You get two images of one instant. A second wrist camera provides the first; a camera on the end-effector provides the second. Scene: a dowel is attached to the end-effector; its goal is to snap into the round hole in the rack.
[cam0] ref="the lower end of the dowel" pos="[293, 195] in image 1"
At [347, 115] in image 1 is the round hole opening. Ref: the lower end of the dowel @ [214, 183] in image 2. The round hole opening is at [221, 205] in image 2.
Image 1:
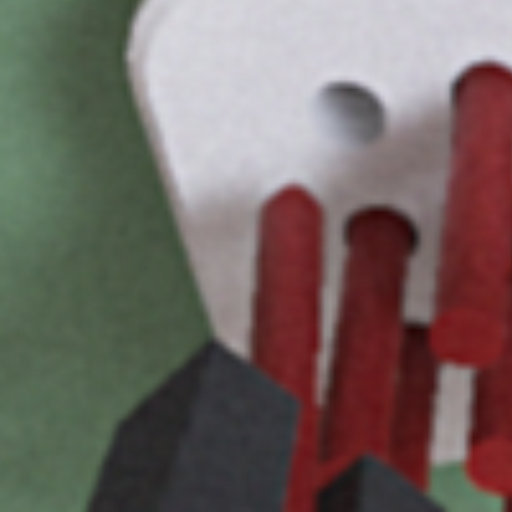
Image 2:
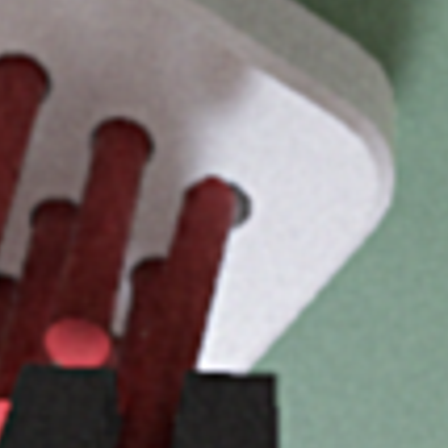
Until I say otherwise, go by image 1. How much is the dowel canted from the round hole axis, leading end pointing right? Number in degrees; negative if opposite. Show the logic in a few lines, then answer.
Leading end at [293, 195]
20 mm back along its center line: [285, 337]
If it were straight, that would be at [266, 334]
The difference has a component of 18.9 px right
At about 12.96 px/mm, that's 18.9 / 12.96 = 1.5 mm
Its back end leans asin(1.5 / 20) = 4° that way, so its leading end points left
Answer: -4
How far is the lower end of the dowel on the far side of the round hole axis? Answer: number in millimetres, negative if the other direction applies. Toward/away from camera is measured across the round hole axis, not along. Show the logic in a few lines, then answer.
Image 1: leading end at [293, 195], round hole at [347, 115]
Image 2: leading end at [214, 183], round hole at [221, 205]
Let g be the gap along the axis, d the offset away from image 1's camera, and s the offset to the right in image 1
s ≈ -3.2 mm
In image 1 it looks 7.3 mm out along the axis: 0.52 g + 0.85 d + 0.01 s = 7.3
In image 2 it looks -2.1 mm out along the axis: 0.55 g - 0.63 d + 0.55 s = -2.1
Solving: g = 5.4 mm, d = 5.3 mm
Answer: 5.3
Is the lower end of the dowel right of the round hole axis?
no
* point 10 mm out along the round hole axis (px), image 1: [336, 180]
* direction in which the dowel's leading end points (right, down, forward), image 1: [-0.07, -0.67, 0.74]
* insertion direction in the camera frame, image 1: [0.00, -0.66, 0.75]
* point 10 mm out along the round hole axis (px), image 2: [213, 259]
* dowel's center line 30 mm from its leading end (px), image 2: [167, 369]
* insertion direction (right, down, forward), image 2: [0.00, -0.66, 0.75]
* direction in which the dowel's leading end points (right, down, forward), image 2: [0.06, -0.69, 0.72]
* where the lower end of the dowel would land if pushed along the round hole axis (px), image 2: [219, 155]
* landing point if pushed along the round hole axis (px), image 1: [300, 160]
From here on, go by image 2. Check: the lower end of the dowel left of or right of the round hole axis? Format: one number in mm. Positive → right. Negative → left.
-1.0
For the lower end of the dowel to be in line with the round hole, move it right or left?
right
